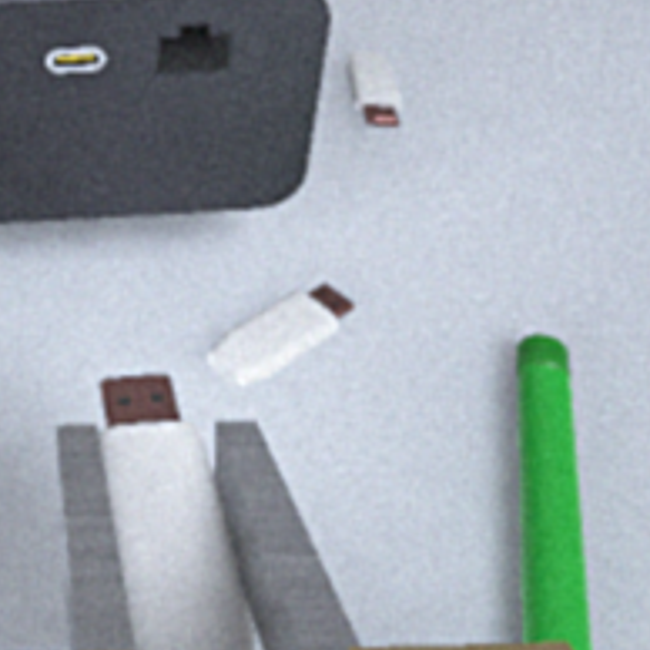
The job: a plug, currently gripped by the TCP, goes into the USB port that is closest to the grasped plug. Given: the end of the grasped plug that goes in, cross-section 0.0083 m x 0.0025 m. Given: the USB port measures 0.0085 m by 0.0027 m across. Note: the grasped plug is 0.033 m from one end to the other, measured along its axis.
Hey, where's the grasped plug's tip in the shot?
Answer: [134, 380]
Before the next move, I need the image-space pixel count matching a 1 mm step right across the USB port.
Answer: 5.7
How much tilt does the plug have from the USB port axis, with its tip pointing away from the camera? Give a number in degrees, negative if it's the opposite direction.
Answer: -6
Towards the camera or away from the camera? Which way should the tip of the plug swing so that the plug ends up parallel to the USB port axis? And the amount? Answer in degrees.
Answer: 6° away
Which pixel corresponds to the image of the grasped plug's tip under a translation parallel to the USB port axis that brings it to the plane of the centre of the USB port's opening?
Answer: [74, 55]
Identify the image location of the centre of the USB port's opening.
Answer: [75, 60]
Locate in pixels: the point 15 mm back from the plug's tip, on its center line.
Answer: [162, 508]
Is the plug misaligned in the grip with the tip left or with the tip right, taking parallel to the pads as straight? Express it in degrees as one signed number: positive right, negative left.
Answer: -4
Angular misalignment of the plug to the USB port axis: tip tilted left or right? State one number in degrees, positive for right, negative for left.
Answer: -2
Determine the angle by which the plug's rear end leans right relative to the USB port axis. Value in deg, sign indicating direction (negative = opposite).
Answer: 2
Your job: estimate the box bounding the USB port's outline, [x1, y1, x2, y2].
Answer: [51, 52, 99, 67]
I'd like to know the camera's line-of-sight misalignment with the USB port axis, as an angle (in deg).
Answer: 32
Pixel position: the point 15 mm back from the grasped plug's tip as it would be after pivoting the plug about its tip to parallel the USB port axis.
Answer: [157, 500]
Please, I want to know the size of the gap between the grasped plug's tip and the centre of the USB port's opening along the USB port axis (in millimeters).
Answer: 71
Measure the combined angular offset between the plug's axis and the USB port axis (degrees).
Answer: 6
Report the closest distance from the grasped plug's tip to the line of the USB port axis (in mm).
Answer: 1
